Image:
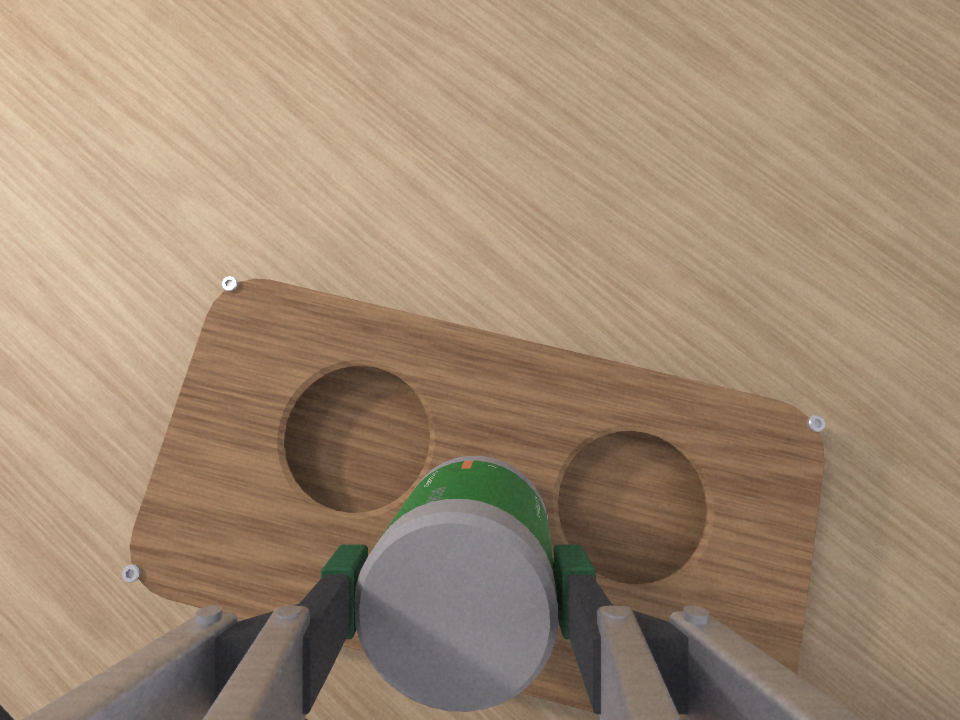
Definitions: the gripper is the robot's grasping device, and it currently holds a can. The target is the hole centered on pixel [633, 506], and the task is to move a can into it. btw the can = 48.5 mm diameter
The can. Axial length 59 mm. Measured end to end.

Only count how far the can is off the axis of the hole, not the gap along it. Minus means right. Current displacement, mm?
55.0 mm
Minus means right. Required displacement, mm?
-55.0 mm
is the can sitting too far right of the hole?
no
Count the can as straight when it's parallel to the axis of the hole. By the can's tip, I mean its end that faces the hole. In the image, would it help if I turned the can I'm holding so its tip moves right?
No
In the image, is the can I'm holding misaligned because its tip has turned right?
Yes
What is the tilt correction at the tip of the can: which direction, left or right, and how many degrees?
Left, 5°
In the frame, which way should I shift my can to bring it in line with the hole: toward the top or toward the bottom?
top
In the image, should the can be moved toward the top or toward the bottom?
Top
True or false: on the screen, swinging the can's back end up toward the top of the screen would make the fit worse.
False
